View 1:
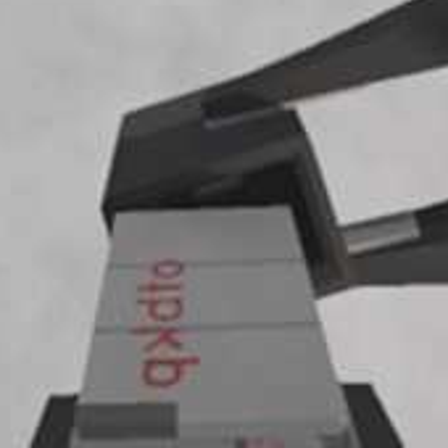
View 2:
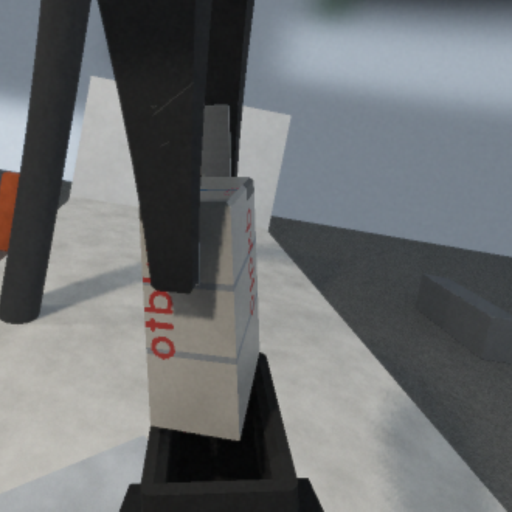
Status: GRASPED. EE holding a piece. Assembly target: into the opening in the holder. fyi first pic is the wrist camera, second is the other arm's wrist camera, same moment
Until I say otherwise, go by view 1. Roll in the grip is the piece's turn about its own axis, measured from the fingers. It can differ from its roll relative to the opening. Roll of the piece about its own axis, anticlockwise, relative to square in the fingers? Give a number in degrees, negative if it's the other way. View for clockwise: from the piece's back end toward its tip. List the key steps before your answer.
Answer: Across its tip, its midline runs from (124, 263) to (286, 257)
Square in the fingers, that would run from (124, 263) to (286, 257)
So it's rolled about 0°
Answer: 0
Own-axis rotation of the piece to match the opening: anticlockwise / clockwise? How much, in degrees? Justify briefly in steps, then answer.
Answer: Across its tip, its midline runs from (124, 263) to (286, 257)
Matched to the opening, that would run from (128, 284) to (282, 236)
So it's rolled about 15° clockwise
Answer: Anticlockwise, 15°
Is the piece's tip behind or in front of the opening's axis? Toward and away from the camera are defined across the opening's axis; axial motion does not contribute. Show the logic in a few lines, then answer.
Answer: View 1: tip at (205, 260), opening at (227, 243)
View 2: tip at (212, 386), opening at (215, 407)
Let g be the gap along the axis, d the offset away from view 1's camera, and s the offset to the right in view 1
s ≈ -4.4 mm
In view 1 it looks 2.4 mm out along the axis: 0.48 g + 0.88 d + 0.03 s = 2.4
In view 2 it looks 4.5 mm out along the axis: 0.79 g + 0.14 d - 0.6 s = 4.5
Solving: g = 2.0 mm, d = 1.8 mm
Answer: Behind
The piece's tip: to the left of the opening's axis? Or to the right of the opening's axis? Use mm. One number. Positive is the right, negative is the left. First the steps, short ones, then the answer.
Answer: Tip at (205, 260), opening at (227, 243)
Gap along the axis ≈ 2.0 mm
Pushed straight in, it lands at (204, 254)
Its miss has a component of 23.2 px to the left
Scale that way ≈ 5.22 px/mm
Offset = 23.2 / 5.22 = 4.4 mm
Answer: -4.4
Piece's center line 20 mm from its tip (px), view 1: (208, 334)
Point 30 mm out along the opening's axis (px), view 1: (240, 357)
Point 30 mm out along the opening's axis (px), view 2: (211, 285)
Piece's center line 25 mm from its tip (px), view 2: (208, 288)
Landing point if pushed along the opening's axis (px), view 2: (212, 394)
